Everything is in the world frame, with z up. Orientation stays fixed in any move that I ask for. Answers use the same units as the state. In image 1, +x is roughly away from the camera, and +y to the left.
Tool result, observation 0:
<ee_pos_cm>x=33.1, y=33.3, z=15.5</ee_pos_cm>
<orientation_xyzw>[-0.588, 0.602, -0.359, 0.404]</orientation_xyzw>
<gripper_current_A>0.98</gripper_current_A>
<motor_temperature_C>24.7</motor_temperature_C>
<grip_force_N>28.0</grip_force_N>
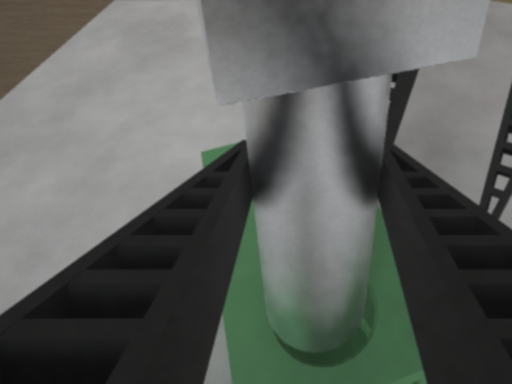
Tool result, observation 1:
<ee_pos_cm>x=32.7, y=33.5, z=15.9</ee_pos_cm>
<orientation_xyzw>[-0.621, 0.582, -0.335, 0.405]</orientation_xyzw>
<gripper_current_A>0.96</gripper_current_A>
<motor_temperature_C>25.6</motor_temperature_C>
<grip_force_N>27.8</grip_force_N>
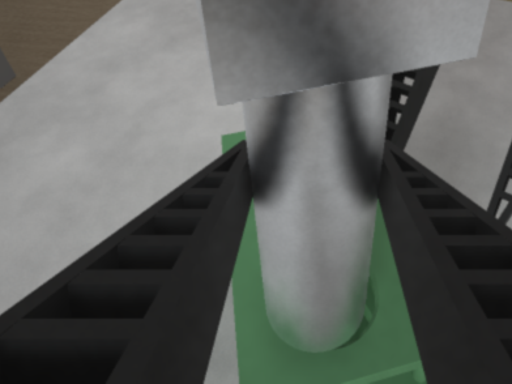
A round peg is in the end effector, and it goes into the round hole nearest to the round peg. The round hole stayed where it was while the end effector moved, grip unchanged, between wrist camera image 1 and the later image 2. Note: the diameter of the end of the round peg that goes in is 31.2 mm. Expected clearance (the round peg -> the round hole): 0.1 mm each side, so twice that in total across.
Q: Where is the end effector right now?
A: x=32.7, y=33.5, z=15.9

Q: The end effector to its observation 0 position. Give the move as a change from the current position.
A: x=0.4, y=-0.2, z=-0.4

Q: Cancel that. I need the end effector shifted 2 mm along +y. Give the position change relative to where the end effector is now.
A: x=0.0, y=0.2, z=0.0

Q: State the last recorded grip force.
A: 27.8 N
